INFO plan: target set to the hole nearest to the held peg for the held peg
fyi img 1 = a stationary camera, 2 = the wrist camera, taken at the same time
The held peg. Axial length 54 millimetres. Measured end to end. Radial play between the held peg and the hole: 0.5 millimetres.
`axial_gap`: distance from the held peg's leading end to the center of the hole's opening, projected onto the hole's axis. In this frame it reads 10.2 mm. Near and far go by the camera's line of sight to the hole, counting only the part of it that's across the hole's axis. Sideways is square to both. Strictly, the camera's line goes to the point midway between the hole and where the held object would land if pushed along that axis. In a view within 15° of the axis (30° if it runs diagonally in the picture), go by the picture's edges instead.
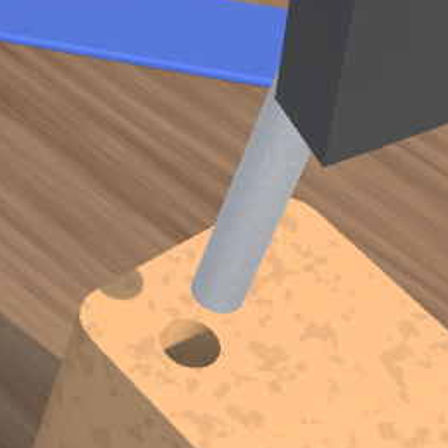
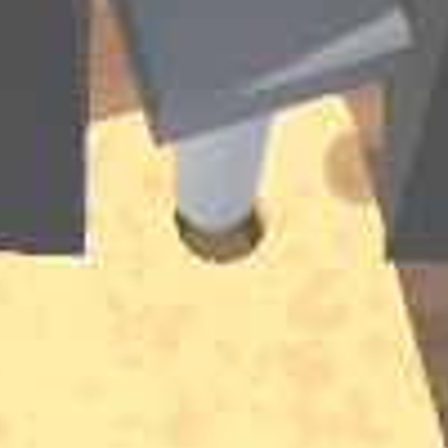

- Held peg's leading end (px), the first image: (217, 291)
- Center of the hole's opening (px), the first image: (190, 343)
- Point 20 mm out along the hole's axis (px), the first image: (239, 226)
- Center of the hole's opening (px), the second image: (221, 217)
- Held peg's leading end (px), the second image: (214, 188)
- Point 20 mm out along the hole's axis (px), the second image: (231, 158)
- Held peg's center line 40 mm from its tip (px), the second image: (236, 28)
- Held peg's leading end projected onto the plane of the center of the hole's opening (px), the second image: (210, 216)
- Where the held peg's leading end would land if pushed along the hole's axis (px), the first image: (193, 349)

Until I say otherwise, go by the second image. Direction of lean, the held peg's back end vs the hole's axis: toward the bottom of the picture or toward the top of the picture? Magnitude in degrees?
0°

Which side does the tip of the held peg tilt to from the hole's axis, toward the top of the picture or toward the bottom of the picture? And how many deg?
0°
